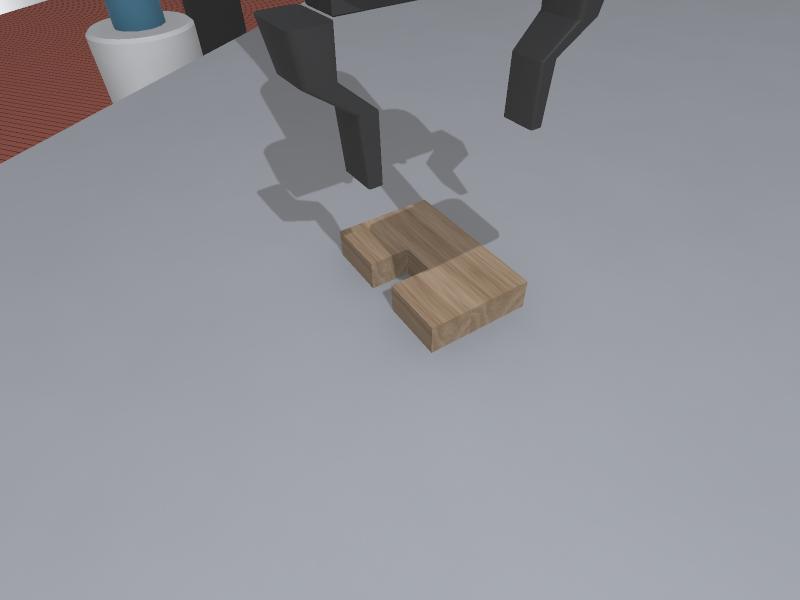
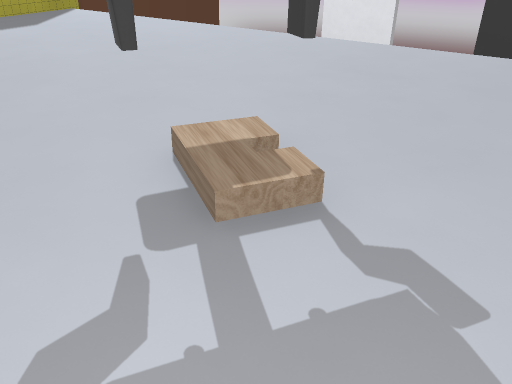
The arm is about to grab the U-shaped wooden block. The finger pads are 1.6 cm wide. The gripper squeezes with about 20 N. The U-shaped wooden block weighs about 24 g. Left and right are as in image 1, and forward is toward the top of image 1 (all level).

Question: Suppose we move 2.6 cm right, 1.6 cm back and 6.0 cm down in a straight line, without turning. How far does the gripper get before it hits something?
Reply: About 5.2 cm
